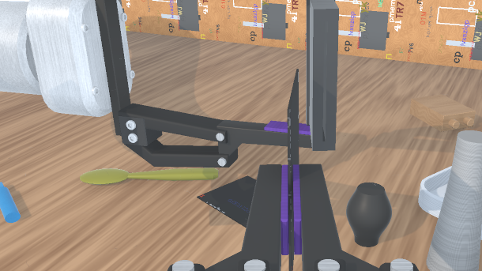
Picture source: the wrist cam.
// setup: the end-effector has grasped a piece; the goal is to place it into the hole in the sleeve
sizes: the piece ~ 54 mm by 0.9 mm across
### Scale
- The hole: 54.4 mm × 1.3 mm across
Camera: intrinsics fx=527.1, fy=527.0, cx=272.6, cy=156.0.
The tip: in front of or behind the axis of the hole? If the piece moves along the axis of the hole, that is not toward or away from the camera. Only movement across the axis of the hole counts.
Behind
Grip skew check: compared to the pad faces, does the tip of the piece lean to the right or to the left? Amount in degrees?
Right, 3 degrees
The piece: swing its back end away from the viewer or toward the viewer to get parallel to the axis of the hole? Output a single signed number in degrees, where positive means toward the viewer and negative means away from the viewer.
-7
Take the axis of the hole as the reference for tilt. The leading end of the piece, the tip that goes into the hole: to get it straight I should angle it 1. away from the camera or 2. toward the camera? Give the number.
2
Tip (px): (297, 129)
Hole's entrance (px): (324, 83)
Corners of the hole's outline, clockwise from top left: (324, 22), (327, 22), (325, 139), (322, 139)
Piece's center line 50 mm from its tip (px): (294, 163)
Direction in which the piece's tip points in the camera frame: [0.07, -0.29, 0.95]
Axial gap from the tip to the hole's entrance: 4 mm
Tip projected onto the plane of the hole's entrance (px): (297, 126)
